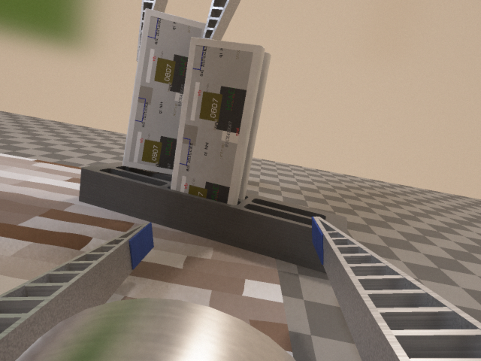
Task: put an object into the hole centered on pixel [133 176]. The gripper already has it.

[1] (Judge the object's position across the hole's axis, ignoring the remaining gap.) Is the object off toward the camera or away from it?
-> away
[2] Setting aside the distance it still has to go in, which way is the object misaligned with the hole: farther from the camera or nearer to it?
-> Farther
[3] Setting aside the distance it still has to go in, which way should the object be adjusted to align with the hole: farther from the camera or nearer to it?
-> Nearer
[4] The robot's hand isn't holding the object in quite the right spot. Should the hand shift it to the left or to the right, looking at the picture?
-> It should shift it to the left.
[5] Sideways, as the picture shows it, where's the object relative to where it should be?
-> Too far right
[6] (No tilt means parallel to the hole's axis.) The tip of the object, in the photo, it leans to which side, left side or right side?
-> left
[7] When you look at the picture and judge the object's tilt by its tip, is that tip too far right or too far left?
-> The tip is too far left.
